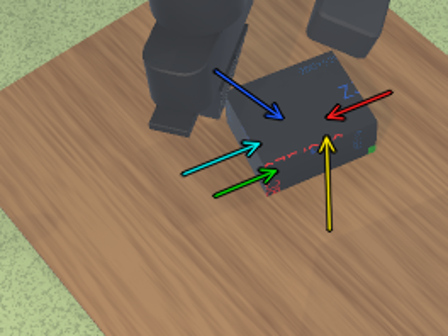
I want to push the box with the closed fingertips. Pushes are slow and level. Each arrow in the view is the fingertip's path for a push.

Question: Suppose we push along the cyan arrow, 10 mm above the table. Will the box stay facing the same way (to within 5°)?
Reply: Yes
